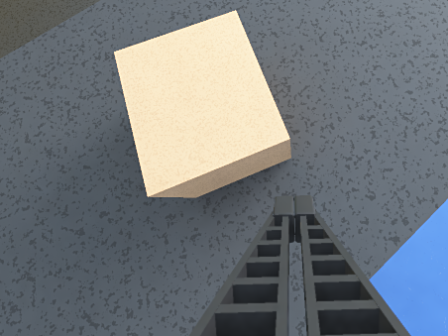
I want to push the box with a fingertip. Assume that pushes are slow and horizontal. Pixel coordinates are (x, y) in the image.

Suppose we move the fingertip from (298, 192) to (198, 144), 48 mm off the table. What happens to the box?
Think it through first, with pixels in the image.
In the image, it goes mostly left.
The center of mass is at (214, 112).
The push's line passes below the center of mass.
Pushing left, below the center of mass, turns it clockwise.
Answer: It slides, and turns clockwise by about 25° (seen from above).
